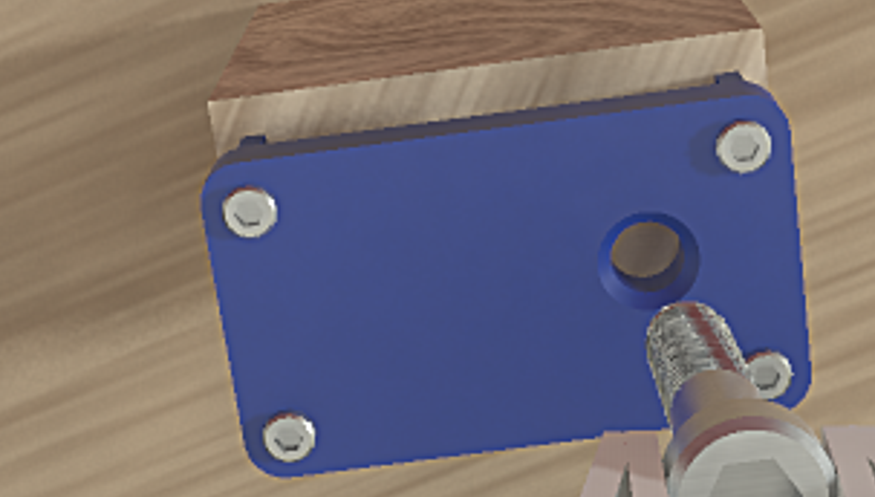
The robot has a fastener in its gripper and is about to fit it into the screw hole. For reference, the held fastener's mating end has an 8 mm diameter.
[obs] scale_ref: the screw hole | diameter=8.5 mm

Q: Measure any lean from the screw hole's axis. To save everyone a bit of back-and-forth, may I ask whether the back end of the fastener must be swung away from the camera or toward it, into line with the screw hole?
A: Away
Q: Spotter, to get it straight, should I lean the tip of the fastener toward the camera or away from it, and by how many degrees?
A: Toward the camera, 5°
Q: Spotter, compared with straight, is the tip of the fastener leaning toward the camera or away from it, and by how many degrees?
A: Away from the camera, 5°
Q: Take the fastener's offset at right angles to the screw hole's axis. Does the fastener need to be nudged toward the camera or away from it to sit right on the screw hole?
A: Away from it
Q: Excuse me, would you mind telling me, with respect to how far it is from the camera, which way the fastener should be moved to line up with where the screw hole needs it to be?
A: Farther from the camera
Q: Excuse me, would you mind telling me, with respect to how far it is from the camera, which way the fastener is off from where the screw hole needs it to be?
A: Too near the camera
